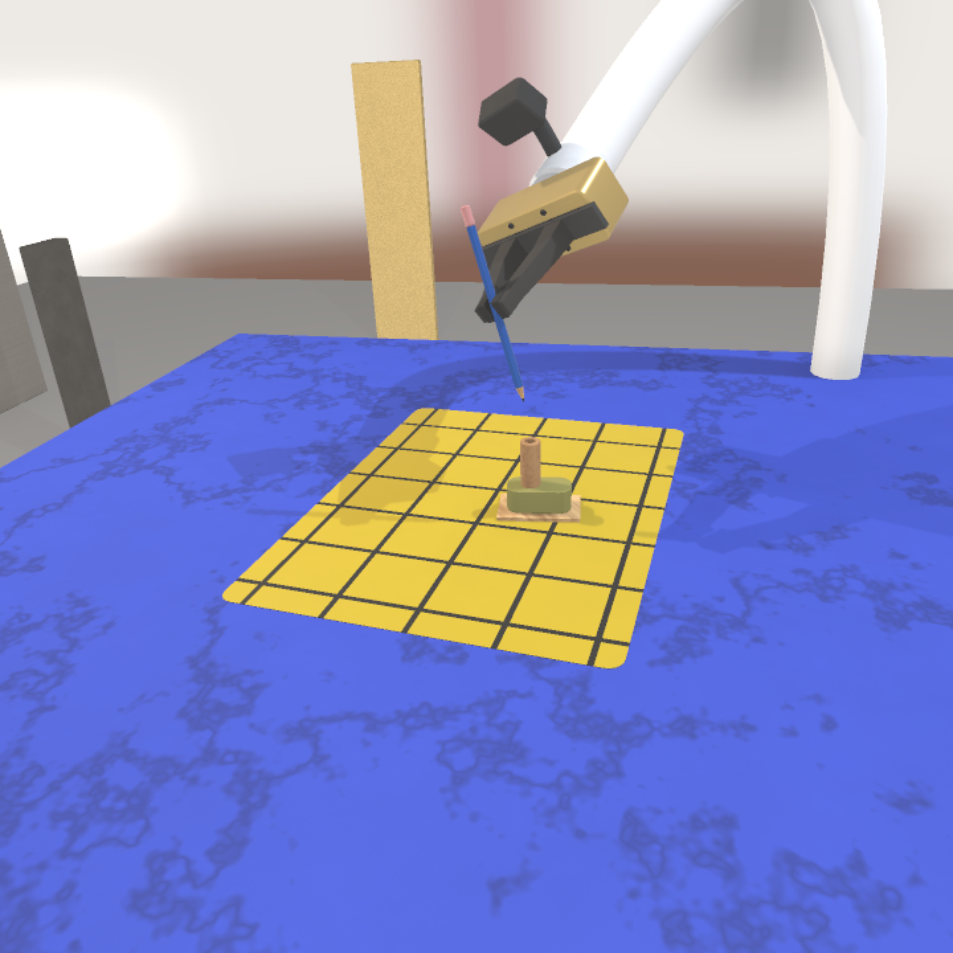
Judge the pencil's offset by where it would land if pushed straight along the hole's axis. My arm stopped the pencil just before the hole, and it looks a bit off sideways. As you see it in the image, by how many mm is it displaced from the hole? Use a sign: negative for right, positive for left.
+4 mm
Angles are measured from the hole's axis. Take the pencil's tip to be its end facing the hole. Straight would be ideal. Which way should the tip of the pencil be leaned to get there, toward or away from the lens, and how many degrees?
Away from the lens, 14°
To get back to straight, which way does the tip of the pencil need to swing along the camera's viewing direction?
Away from the camera
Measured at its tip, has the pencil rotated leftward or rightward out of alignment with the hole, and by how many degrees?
Rightward, 16°
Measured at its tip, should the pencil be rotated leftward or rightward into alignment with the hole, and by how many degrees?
Leftward, 16°
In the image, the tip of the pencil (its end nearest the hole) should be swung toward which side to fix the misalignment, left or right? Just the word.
left
